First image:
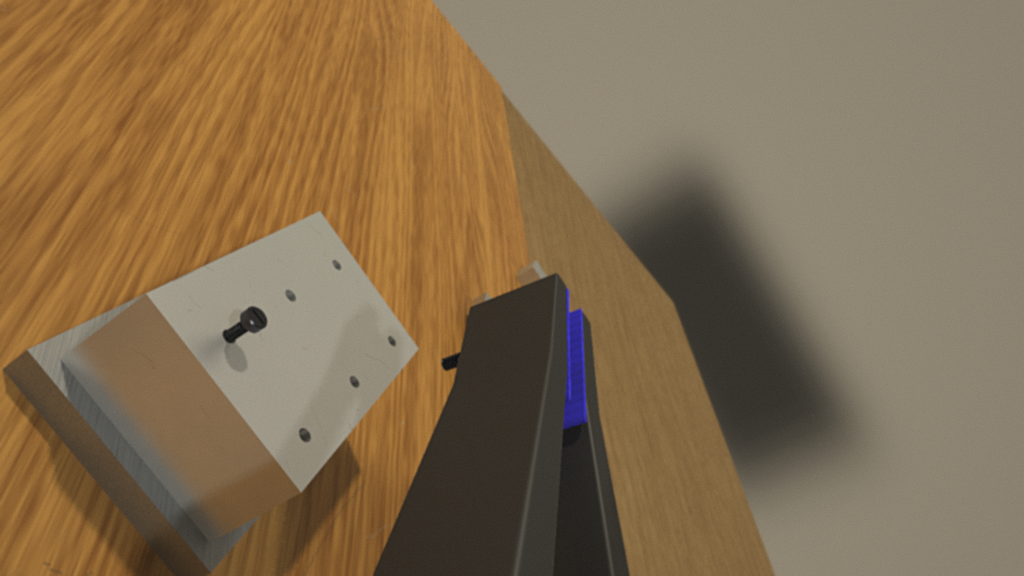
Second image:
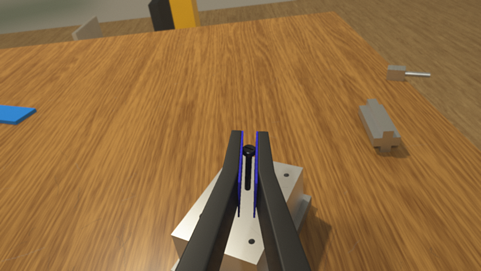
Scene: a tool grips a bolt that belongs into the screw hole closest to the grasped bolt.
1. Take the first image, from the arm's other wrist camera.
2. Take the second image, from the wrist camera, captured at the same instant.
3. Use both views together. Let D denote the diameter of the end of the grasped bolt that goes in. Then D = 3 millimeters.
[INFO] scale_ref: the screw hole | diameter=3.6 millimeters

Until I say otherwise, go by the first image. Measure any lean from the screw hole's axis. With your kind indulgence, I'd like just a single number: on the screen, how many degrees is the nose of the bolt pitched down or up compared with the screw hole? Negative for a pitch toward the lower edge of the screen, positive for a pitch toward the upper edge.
+9°
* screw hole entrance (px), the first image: [304, 435]
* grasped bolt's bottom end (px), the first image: [444, 364]
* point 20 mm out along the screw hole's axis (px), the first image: [369, 397]
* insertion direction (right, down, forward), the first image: [-0.81, 0.49, 0.33]
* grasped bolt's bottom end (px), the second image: [247, 188]
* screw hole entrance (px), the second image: [251, 241]
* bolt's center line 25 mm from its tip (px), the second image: [249, 149]
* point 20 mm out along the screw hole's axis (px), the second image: [248, 216]
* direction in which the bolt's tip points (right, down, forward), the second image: [-0.02, 0.77, 0.64]
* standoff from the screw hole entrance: 40.2 mm
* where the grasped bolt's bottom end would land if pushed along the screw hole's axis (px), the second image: [254, 243]
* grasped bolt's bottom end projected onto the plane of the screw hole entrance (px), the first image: [308, 443]

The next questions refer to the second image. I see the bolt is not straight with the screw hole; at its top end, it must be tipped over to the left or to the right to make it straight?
It must be tipped to the left.

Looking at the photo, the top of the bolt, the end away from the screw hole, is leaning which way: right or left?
right

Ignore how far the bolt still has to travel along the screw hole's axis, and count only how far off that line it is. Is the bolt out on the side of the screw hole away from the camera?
No

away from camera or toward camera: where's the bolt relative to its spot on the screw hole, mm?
toward camera, 1.6 mm
